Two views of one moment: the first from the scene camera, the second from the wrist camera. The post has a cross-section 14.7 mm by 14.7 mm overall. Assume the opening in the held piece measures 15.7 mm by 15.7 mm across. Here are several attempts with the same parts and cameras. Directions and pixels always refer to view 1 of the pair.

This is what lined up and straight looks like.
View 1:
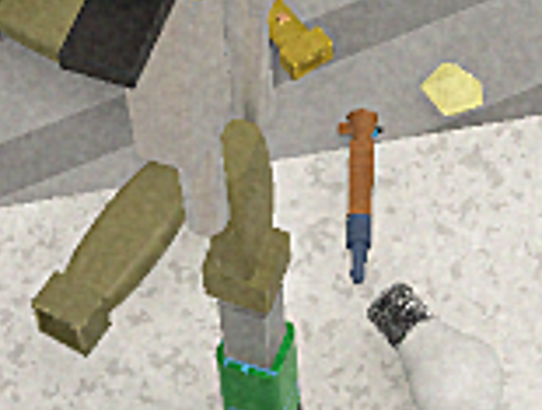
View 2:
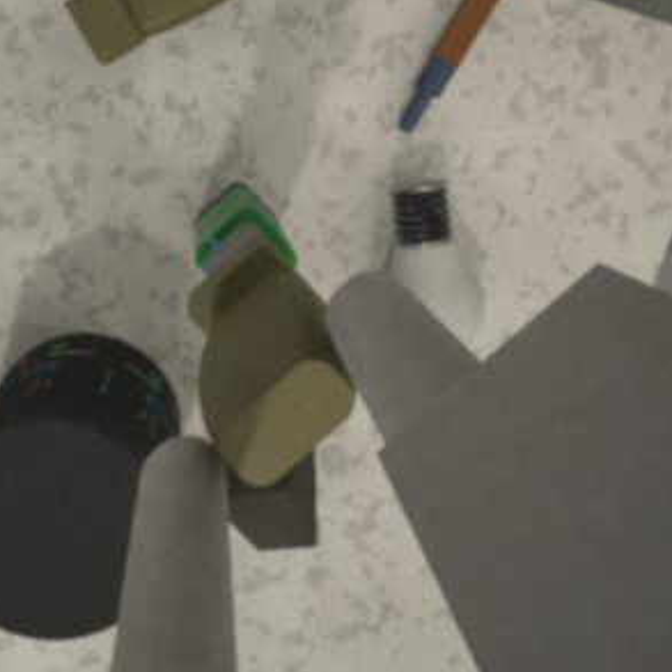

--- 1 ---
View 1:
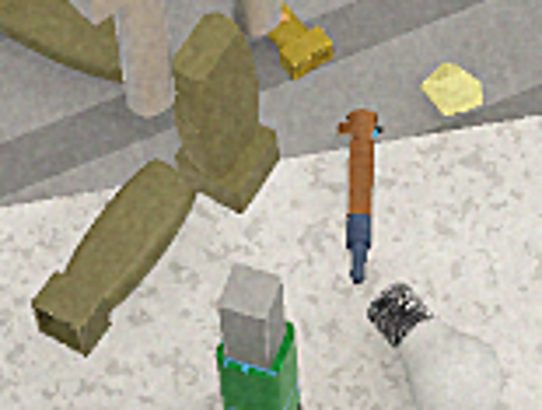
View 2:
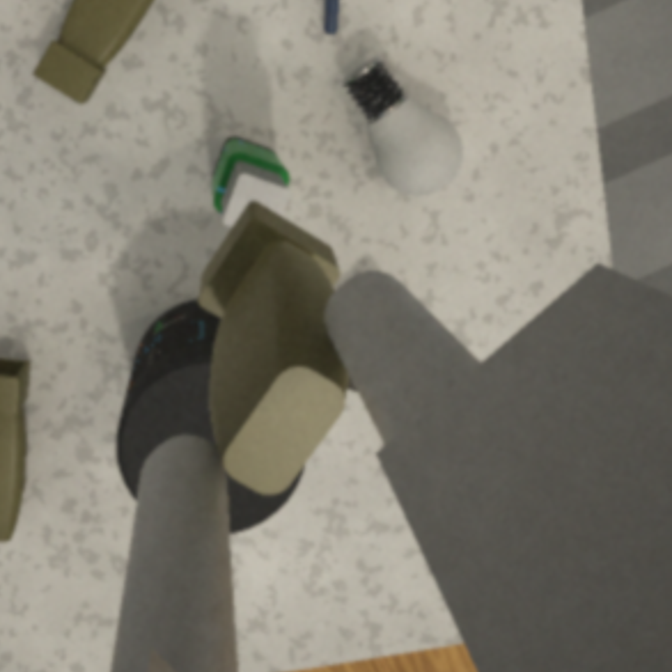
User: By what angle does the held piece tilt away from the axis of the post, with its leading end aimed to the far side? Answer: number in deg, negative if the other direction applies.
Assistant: 5.5
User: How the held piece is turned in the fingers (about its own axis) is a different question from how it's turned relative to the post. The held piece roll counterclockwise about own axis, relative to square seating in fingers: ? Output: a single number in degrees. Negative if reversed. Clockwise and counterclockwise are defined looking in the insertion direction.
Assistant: 15.8
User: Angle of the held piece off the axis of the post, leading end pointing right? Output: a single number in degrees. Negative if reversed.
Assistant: 2.3
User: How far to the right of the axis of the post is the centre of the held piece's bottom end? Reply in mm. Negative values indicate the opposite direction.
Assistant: -2
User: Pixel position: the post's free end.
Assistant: (249,291)
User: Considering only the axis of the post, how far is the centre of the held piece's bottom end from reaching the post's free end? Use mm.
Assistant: 66 mm

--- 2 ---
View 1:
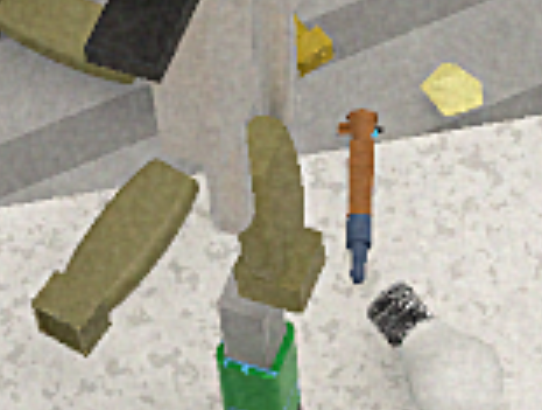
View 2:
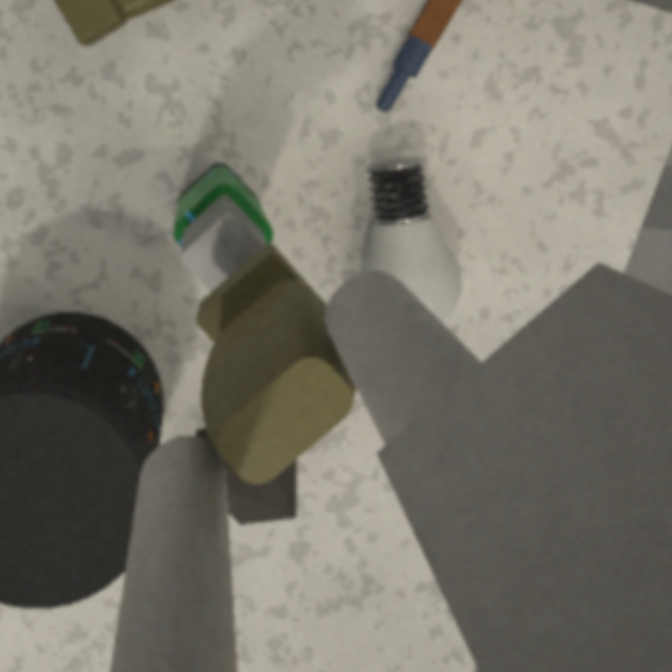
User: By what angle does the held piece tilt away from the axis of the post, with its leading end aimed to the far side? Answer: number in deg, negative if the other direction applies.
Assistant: -1.4
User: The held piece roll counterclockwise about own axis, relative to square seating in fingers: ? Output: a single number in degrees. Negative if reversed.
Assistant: -1.0
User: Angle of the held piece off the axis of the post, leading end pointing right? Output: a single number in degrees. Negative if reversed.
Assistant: 2.9
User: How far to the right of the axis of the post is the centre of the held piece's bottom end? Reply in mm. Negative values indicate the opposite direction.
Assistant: 9
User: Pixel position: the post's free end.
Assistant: (249,291)
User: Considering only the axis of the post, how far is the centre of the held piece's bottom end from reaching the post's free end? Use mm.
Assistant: 14 mm

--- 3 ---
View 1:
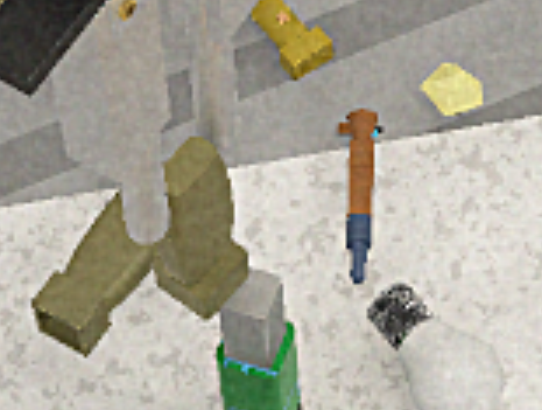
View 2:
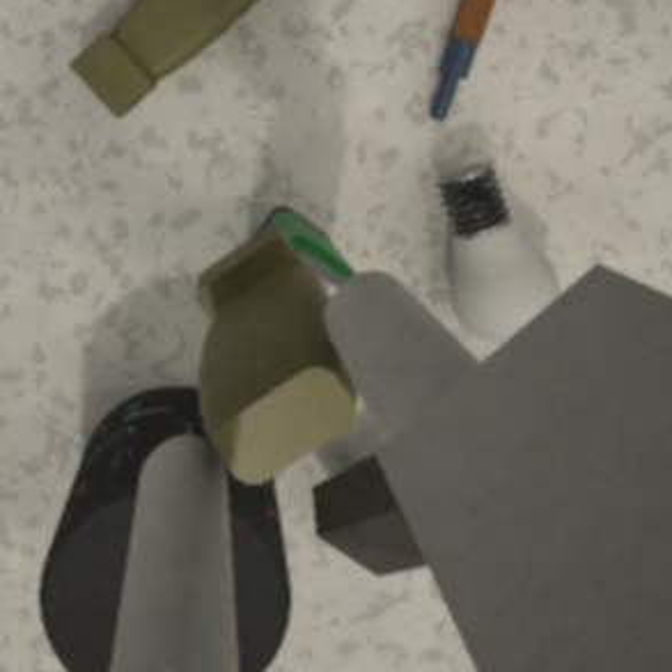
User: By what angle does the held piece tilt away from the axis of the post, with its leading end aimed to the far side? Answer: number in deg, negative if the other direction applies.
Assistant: 2.9
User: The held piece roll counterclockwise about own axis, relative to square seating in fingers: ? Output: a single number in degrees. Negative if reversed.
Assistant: -6.9
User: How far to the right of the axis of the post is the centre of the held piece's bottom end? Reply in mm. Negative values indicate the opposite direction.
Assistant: -13
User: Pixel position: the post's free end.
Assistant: (249,291)
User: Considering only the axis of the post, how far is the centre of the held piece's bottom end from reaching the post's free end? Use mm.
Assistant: 1 mm
